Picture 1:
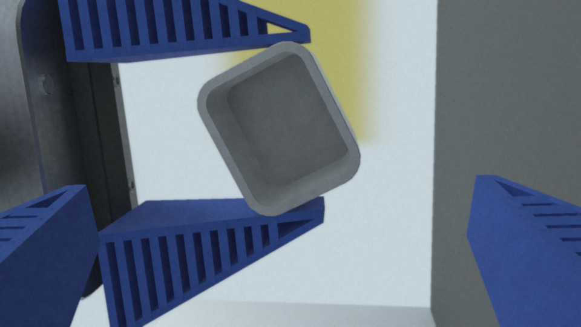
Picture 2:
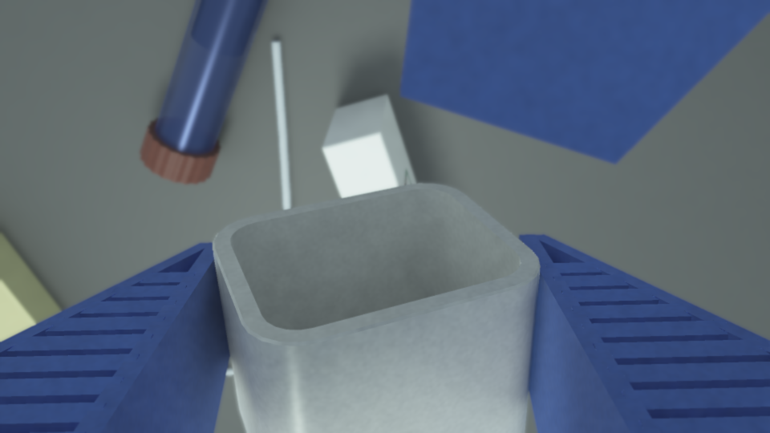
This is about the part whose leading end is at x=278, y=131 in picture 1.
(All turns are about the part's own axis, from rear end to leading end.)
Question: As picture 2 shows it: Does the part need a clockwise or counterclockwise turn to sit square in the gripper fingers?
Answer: clockwise

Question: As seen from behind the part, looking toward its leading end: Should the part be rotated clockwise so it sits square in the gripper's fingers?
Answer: no
